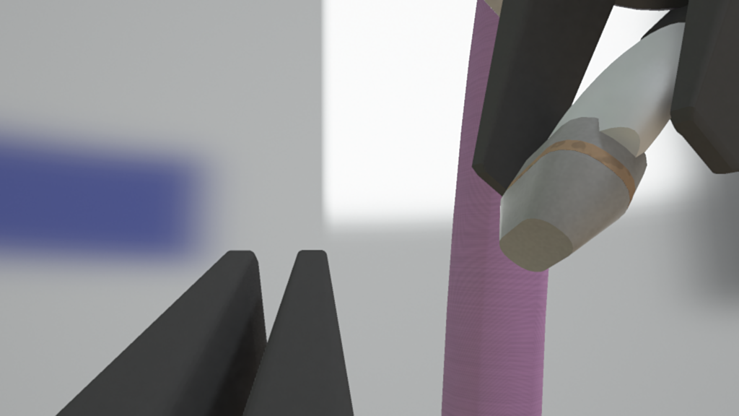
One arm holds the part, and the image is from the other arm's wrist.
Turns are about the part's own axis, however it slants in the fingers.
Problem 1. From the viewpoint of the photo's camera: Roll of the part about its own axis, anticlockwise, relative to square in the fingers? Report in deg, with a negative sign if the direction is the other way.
+25
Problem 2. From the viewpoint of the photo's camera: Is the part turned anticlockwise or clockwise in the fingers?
anticlockwise
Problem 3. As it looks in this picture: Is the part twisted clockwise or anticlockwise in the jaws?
anticlockwise
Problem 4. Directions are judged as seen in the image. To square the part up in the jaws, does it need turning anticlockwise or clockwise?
clockwise
